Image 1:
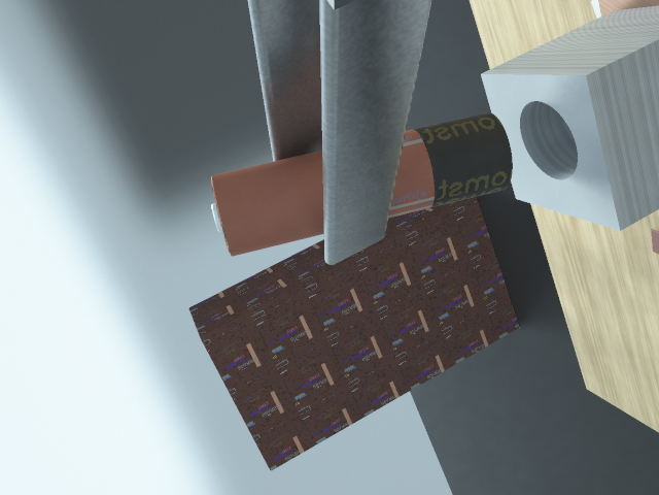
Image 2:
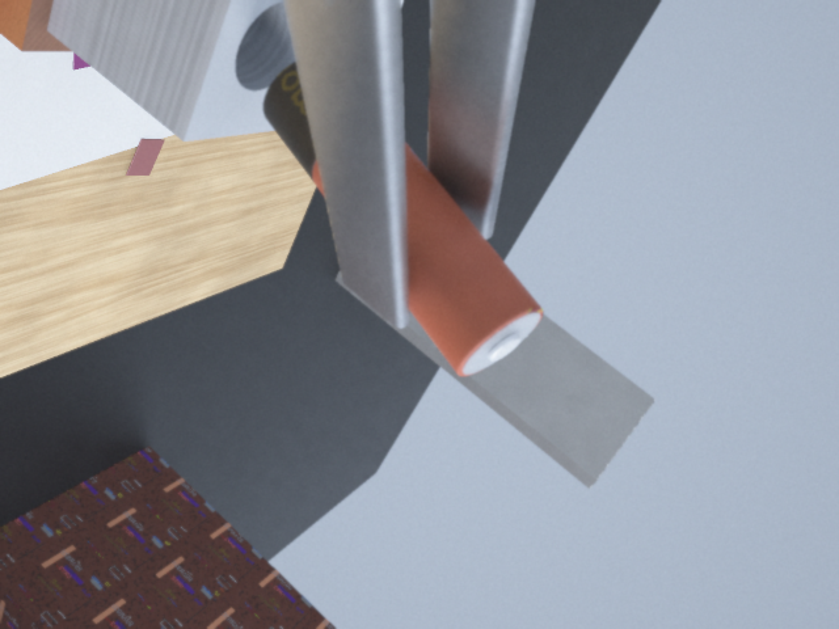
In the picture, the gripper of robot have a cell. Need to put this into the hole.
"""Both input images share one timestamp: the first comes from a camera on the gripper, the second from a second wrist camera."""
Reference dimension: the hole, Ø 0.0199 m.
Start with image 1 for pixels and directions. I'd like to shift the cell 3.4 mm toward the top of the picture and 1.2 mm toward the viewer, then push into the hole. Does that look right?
No. That move goes the wrong way. Tilt the cell's rear end 13° toward the bottom of the picture and 5° toward the viewer, pivoting on its tip. Move the cell 3.4 mm toward the bottom of the picture and 1.2 mm toward the viewer. Then slide it straight in.
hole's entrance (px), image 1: (547, 141)
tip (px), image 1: (495, 151)
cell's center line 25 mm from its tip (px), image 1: (393, 175)
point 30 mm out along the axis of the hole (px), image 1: (439, 196)
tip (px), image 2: (302, 90)
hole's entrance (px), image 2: (272, 47)
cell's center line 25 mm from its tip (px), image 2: (372, 179)
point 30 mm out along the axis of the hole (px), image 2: (381, 128)
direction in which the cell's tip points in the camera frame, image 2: [-0.57, -0.76, 0.32]
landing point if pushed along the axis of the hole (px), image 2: (259, 58)
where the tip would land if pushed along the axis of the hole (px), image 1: (538, 129)

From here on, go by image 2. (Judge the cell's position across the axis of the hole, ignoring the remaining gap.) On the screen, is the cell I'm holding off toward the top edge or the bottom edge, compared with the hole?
bottom

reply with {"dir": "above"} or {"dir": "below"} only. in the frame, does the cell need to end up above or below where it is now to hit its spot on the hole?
{"dir": "above"}
